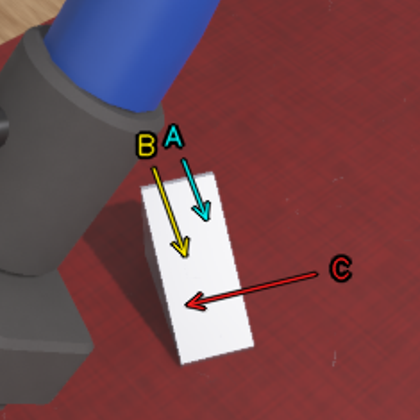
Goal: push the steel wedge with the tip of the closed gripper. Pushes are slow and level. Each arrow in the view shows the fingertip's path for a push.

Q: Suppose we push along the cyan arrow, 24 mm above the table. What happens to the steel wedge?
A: It slides, and turns clockwise by about 20° (seen from above).
